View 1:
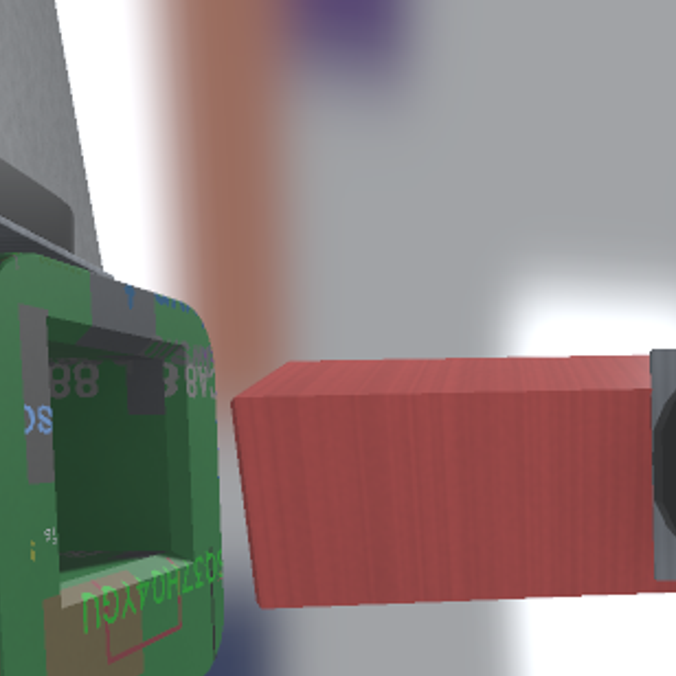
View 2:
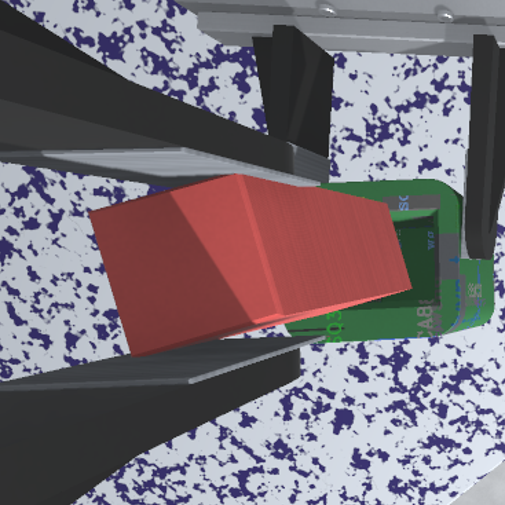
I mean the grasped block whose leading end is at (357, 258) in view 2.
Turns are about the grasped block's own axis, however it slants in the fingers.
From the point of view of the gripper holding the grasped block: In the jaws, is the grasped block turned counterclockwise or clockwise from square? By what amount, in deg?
counterclockwise, 14 degrees

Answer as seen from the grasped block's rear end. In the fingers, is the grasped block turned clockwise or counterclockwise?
counterclockwise
